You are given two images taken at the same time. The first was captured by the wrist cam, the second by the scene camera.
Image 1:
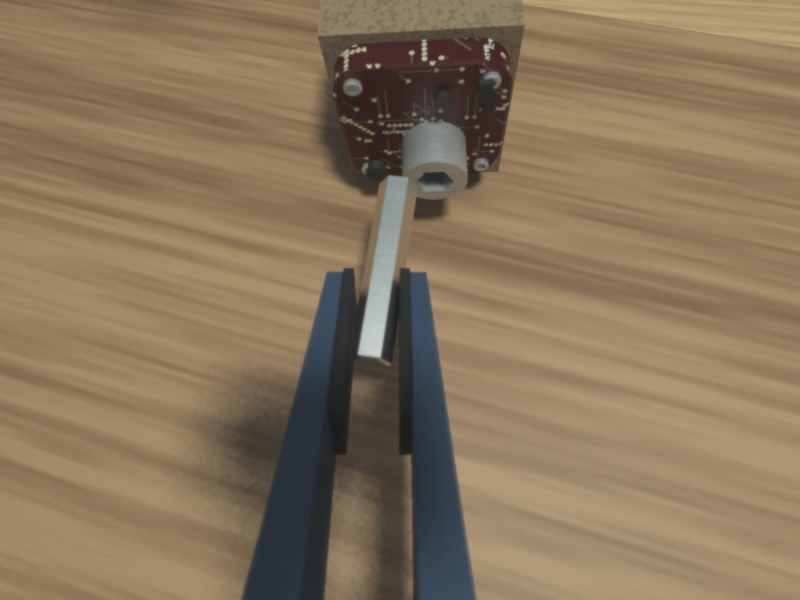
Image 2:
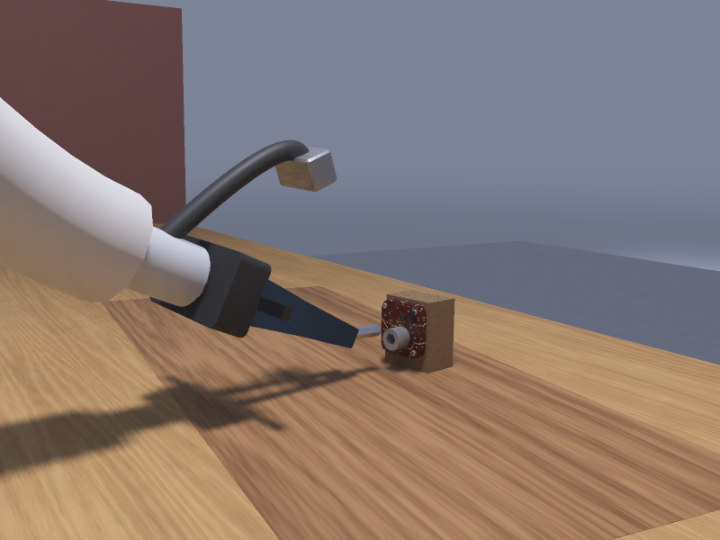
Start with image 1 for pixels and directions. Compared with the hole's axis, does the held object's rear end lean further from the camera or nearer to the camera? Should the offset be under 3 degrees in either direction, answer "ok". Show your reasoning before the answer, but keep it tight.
If it were straight, the held object would be seen about 56° from end-on
It's seen about 57° from end-on
Its rear end leans 57 - 56 = 1° further from the camera, so its leading end points nearer to the camera
Answer: ok
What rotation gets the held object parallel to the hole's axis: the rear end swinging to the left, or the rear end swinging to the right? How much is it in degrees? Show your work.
Leading end at (398, 184)
30 mm back along its center line: (381, 292)
If it were straight, that would be at (398, 293)
The difference has a component of 17.3 px to the left
At about 4.25 px/mm, that's 17.3 / 4.25 = 4.1 mm
Its rear end leans asin(4.1 / 30) = 8° that way, so its leading end points to the right
Answer: 8 degrees right
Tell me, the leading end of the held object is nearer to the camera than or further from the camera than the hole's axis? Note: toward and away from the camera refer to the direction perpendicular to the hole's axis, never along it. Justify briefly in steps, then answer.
Image 1: leading end at (398, 184), hole at (434, 181)
Image 2: leading end at (378, 329), hole at (390, 339)
Let g be the gap along the axis, d the offset away from image 1's camera, and s the offset to the right in image 1
s ≈ -9.5 mm
In image 1 it looks 0.2 mm out along the axis: 0.83 g + 0.56 d + 0.02 s = 0.2
In image 2 it looks -9.8 mm across the axis (down is positive): 0.93 d + 0.37 s = -9.8
Solving: g = 5.0 mm, d = -6.8 mm
Answer: nearer
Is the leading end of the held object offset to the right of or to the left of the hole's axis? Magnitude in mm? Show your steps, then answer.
Leading end at (398, 184), hole at (434, 181)
Gap along the axis ≈ 5.0 mm
Pushed straight in, it lands at (398, 167)
Its miss has a component of 35.8 px to the left
Scale that way ≈ 3.79 px/mm
Offset = 35.8 / 3.79 = 9.4 mm
Answer: 9.4 mm left
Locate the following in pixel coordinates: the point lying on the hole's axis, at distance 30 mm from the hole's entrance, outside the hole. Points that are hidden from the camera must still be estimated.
(437, 284)
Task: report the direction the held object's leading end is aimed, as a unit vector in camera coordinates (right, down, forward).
[0.14, -0.93, 0.35]
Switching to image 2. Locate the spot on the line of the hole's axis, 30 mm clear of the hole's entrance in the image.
(362, 345)
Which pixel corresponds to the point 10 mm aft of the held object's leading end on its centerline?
(367, 331)
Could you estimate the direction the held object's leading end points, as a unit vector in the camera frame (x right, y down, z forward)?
[0.82, -0.08, 0.57]
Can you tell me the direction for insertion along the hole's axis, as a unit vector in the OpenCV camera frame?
[0.74, -0.10, 0.67]
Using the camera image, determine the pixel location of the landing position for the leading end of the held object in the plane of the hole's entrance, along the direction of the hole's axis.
(382, 328)
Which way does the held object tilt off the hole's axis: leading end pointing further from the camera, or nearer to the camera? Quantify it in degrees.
7 degrees nearer
